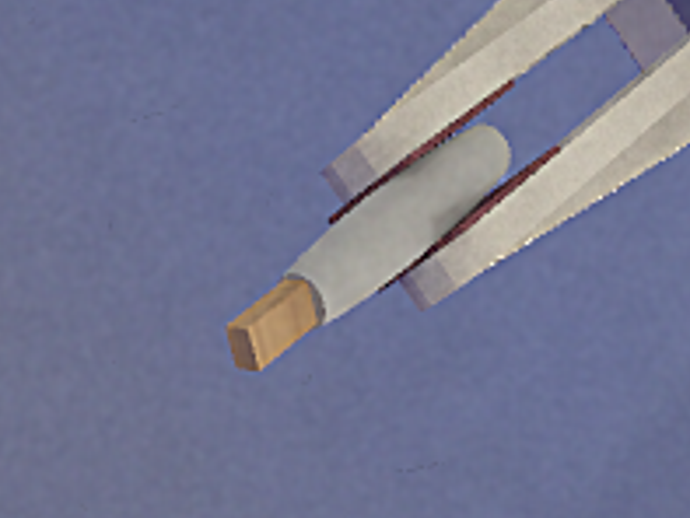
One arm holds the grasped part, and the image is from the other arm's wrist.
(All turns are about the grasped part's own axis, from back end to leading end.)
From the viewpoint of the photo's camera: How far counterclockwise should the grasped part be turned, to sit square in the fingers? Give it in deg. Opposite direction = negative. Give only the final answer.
31
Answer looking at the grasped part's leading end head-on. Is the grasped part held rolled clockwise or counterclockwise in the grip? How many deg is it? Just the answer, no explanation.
clockwise, 31°
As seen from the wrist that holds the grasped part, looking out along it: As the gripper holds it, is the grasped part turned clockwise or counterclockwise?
counterclockwise
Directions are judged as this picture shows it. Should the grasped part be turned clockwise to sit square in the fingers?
no
